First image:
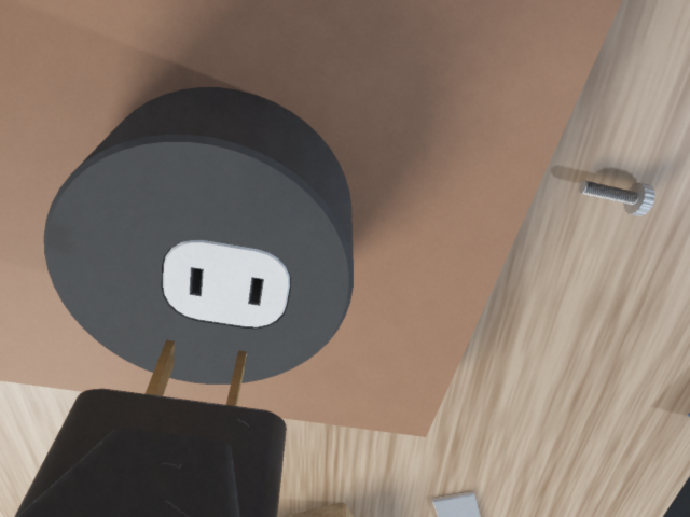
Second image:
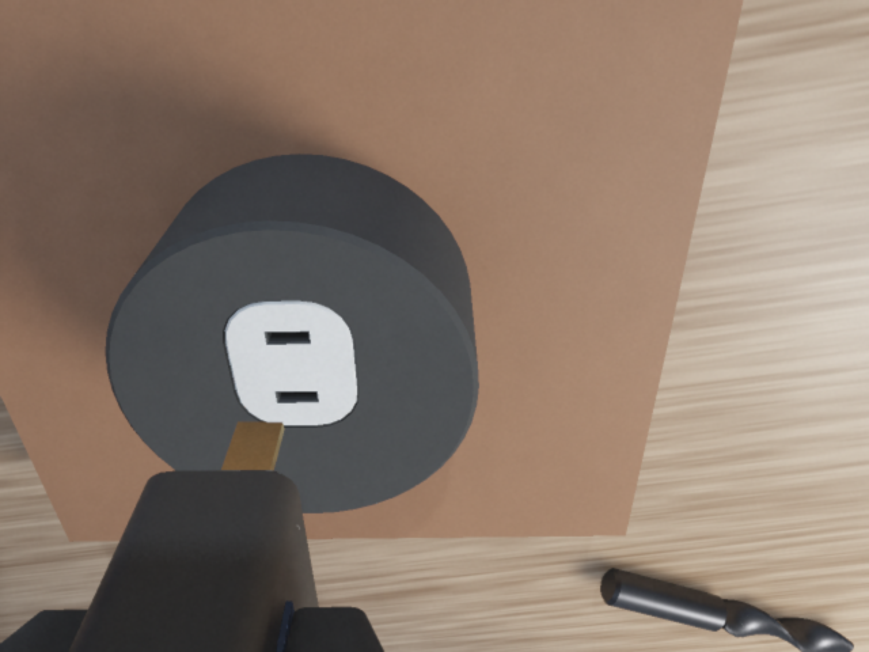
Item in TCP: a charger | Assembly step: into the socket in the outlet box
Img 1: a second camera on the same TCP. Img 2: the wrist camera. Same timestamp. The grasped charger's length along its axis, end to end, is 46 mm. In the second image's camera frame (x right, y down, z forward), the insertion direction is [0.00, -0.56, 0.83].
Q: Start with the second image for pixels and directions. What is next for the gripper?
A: It's lined up and straight, so push it straight in.
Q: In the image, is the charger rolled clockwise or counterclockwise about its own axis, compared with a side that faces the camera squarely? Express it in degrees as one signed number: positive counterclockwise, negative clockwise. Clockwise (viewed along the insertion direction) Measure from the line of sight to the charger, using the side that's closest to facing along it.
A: 19
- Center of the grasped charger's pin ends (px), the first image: (206, 356)
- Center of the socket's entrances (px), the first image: (226, 286)
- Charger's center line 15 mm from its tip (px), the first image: (186, 423)
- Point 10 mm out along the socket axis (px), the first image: (217, 317)
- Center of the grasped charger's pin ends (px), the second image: (268, 456)
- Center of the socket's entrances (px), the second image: (292, 368)
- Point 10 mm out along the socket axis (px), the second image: (282, 406)
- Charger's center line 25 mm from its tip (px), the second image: (225, 612)
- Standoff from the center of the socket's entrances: 21.1 mm
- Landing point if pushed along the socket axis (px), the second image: (292, 368)
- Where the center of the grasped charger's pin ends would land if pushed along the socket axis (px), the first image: (226, 287)
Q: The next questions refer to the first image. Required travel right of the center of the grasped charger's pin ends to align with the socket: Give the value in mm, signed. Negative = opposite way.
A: -0.1
